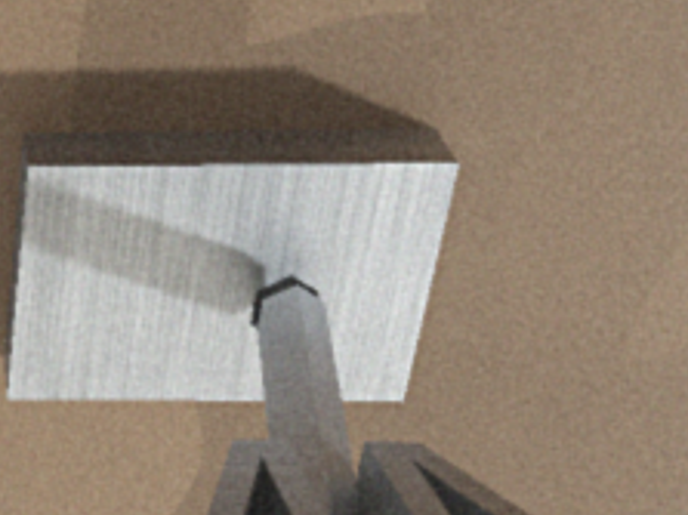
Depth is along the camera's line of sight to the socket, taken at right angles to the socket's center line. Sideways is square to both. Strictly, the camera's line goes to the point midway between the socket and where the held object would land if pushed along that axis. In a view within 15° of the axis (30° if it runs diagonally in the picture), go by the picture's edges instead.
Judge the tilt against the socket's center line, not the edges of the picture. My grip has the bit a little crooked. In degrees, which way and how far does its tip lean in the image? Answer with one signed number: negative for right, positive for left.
-6°
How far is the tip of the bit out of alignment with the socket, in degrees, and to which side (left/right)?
6 degrees, right
